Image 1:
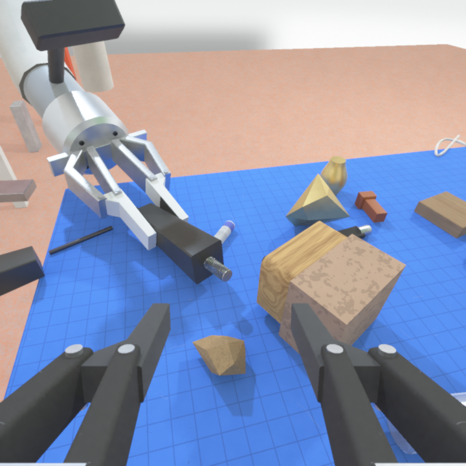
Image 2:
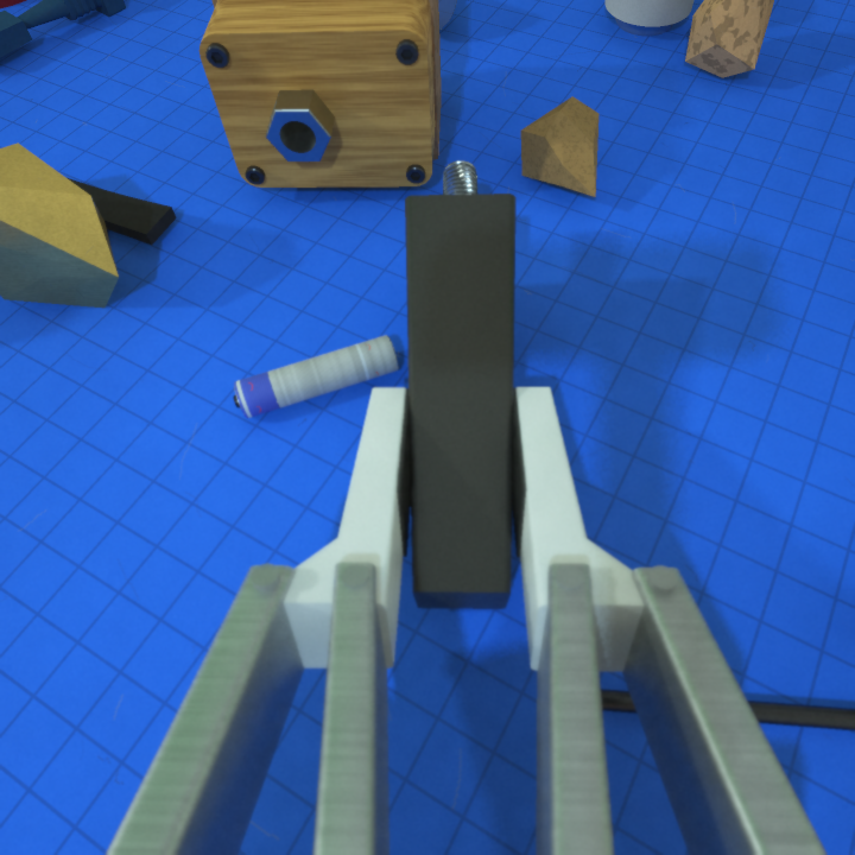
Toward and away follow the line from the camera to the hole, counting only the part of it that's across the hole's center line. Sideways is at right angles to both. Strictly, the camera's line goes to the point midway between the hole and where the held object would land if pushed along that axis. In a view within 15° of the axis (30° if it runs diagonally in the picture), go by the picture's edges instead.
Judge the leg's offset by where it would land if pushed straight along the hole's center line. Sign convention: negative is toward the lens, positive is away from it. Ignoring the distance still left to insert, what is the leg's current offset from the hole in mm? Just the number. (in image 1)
-25.1

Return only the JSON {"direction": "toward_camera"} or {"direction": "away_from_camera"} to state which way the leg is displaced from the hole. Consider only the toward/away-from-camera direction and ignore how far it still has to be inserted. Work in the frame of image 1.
{"direction": "toward_camera"}

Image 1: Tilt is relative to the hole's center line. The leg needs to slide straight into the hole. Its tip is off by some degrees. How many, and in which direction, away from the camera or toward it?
5 degrees, toward the camera.

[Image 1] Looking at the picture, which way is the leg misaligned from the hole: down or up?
Down

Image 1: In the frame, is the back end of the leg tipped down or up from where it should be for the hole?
down

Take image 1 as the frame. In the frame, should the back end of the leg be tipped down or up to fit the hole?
up

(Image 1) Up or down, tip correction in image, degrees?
Down 5°
